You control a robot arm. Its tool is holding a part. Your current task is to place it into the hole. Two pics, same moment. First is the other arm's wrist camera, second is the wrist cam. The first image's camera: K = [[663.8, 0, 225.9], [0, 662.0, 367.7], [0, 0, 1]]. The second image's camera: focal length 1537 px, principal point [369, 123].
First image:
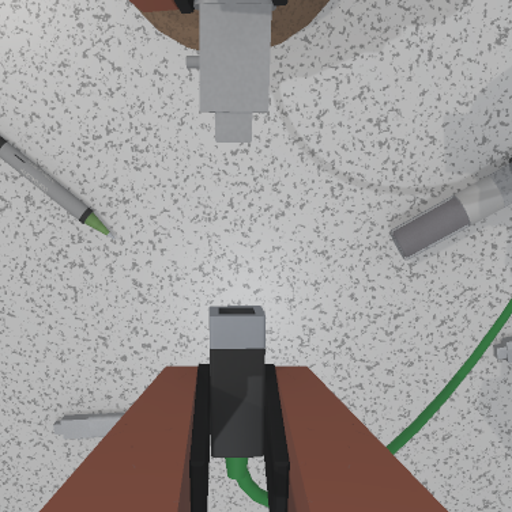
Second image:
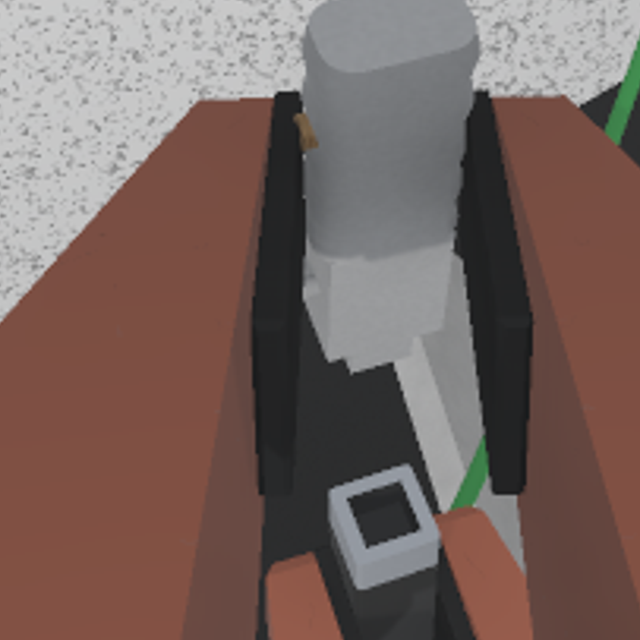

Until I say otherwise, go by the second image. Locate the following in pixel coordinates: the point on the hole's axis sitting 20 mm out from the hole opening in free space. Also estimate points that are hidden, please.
[385, 417]
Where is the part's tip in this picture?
[370, 340]
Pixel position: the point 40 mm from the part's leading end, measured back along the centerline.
[389, 73]
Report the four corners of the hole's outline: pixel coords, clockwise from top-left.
[346, 498], [400, 480], [421, 529], [366, 548]
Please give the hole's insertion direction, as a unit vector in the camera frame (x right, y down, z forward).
[0.00, 0.68, 0.73]
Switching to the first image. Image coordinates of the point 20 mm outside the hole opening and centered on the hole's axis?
[236, 199]
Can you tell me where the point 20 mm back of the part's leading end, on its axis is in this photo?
[234, 15]
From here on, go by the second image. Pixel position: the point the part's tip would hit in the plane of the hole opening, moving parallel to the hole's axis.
[370, 491]
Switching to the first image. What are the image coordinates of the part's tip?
[232, 142]
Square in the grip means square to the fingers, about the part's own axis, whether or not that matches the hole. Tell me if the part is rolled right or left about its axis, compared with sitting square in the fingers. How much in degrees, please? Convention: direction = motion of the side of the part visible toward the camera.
Right, 19°
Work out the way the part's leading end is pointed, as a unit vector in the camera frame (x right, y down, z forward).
[-0.01, 0.94, 0.34]
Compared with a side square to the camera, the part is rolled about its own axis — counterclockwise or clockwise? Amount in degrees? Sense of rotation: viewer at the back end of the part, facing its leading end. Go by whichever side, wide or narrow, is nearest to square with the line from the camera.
Counterclockwise, 2°
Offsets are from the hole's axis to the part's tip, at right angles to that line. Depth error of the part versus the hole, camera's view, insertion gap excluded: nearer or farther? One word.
farther
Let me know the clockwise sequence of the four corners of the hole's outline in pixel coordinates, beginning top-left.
[218, 307], [253, 307], [255, 314], [218, 314]
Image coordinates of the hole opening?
[236, 310]
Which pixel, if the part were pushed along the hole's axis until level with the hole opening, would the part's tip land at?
[233, 307]
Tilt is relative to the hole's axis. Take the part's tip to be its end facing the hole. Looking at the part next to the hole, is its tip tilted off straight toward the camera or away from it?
Its tip is tilted off away from the camera.
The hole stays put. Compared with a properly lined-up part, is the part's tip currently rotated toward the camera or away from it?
The tip is rotated 4° away from the camera.
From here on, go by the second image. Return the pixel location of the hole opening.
[383, 513]
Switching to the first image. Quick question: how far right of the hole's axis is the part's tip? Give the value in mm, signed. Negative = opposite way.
-1
